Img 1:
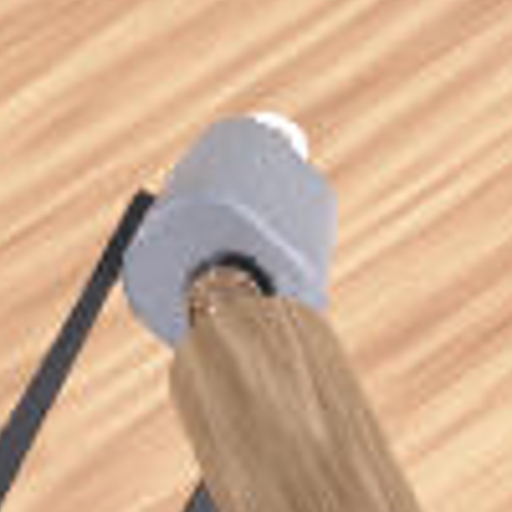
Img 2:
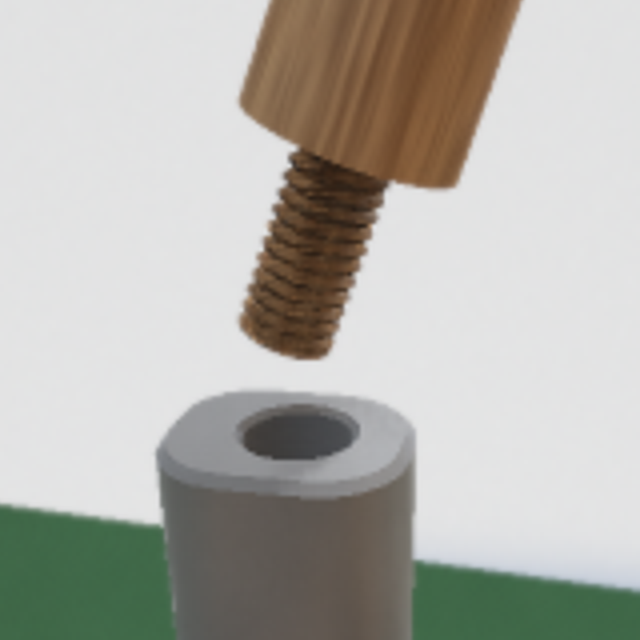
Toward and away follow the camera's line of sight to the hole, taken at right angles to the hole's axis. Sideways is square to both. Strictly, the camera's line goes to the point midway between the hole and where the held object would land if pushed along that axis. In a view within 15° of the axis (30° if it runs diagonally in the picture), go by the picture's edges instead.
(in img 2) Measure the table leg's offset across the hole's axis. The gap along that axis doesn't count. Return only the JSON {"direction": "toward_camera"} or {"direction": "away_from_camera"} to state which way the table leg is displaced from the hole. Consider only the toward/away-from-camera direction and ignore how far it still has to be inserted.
{"direction": "away_from_camera"}
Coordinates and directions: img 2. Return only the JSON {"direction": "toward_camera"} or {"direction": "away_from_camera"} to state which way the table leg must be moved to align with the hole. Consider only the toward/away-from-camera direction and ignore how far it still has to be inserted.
{"direction": "toward_camera"}
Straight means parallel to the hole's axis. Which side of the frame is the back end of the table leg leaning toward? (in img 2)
Right
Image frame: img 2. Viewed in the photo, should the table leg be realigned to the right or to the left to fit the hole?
Right
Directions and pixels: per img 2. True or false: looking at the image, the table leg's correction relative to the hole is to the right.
True
